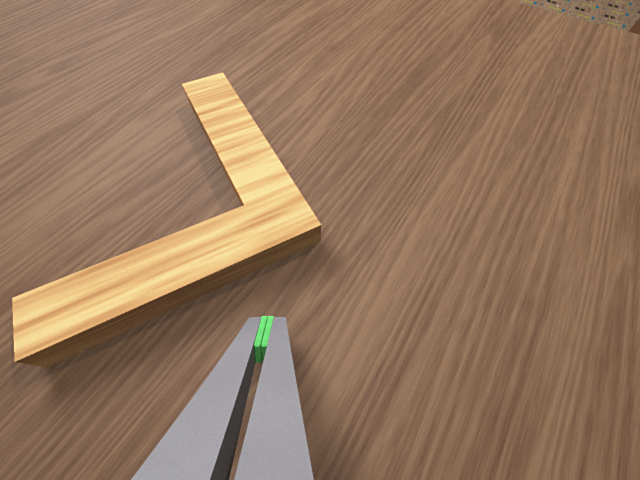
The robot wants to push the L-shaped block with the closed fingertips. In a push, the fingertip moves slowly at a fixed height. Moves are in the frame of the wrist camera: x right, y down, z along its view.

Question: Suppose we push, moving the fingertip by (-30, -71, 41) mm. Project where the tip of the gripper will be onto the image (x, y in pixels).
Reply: (227, 177)

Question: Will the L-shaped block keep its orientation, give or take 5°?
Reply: No.

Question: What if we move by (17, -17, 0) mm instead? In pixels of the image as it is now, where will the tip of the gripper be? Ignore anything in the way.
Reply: (308, 285)

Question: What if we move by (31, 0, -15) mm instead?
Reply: (341, 334)
